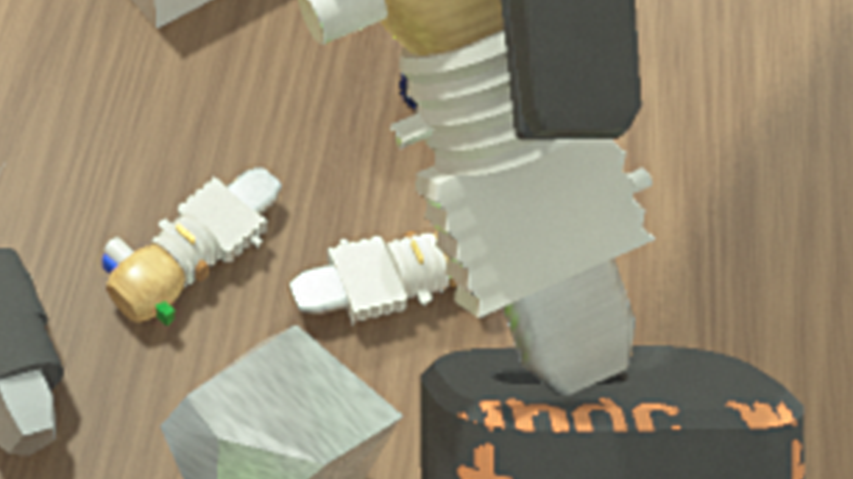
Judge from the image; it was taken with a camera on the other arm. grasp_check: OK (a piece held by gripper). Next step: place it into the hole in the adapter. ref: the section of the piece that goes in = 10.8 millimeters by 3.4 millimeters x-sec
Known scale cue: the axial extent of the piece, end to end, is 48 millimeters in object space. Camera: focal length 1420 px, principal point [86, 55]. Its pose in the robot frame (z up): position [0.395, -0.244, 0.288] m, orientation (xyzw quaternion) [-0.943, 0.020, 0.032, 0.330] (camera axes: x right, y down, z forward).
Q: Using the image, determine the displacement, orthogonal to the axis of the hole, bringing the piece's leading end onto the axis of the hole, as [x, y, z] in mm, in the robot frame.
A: [-0.6, 5.5, -5.9]
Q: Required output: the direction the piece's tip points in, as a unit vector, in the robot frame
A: [0.30, -0.63, -0.72]
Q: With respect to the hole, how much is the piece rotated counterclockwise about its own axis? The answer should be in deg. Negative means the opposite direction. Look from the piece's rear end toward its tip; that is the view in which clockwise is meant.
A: 8
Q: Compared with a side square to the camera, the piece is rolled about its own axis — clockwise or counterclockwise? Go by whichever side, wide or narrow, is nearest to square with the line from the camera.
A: counterclockwise
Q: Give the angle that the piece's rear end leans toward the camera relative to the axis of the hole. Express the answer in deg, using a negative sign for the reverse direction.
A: 12
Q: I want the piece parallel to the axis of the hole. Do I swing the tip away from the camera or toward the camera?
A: toward
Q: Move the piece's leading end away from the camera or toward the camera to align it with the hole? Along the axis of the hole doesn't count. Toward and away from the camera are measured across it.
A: away
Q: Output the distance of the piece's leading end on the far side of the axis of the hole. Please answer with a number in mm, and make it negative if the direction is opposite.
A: -7.6
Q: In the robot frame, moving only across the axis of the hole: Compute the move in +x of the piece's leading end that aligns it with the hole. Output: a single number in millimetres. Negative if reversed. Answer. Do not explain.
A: -0.6
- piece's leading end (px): [591, 377]
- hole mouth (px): [558, 375]
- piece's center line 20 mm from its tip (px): [519, 172]
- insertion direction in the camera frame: [0.02, 1.00, 0.07]
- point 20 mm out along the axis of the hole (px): [559, 164]
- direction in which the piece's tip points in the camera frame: [0.36, 0.92, 0.15]
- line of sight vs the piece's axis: 63 degrees
